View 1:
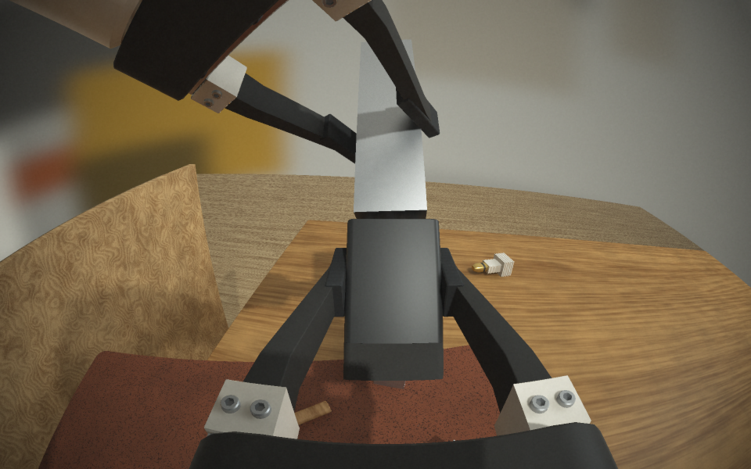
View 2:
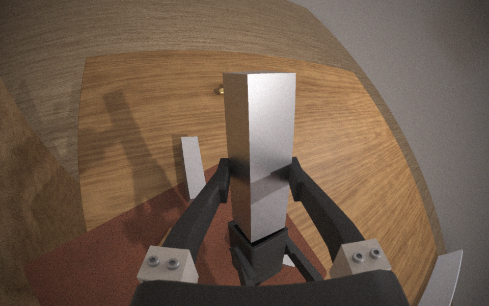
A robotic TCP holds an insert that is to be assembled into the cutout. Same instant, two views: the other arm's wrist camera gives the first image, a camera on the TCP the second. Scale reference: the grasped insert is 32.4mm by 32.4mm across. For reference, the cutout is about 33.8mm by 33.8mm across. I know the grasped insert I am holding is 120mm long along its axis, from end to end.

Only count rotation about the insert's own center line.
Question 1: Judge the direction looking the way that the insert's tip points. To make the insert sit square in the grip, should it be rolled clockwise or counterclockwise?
clockwise

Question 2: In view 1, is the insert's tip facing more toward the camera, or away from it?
toward
